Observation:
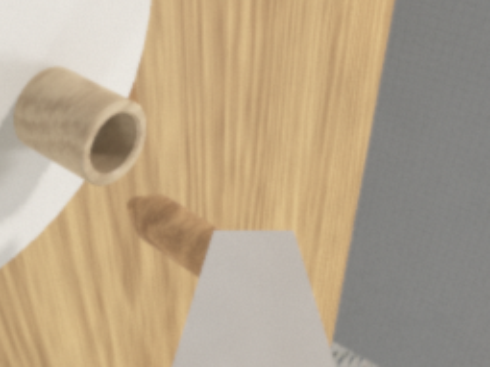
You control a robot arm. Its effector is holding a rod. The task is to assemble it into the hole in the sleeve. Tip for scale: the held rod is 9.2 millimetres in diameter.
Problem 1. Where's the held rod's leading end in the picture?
(132, 203)
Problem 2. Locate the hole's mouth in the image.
(116, 144)
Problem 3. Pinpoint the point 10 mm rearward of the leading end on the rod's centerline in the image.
(171, 228)
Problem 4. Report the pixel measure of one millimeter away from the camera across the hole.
3.5
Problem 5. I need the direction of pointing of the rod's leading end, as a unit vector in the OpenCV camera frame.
[-0.79, -0.47, 0.40]
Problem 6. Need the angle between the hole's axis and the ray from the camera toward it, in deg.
54
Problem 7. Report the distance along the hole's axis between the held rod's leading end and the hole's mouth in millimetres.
2.0 mm
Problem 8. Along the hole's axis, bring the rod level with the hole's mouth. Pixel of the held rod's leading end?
(124, 198)
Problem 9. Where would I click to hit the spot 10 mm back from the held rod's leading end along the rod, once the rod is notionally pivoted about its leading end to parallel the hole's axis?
(173, 227)
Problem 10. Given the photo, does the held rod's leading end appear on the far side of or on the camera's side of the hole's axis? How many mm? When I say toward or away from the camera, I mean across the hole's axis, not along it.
10.7 mm to the far side
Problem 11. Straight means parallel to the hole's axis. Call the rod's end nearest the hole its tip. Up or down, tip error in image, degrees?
Up 2°
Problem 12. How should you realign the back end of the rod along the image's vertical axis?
Tilt it up
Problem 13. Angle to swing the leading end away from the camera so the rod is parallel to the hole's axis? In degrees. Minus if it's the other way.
-2
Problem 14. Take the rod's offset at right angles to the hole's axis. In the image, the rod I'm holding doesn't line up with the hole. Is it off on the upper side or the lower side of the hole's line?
lower
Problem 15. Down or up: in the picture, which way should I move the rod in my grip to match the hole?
up
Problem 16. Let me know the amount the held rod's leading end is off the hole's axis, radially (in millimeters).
13.3
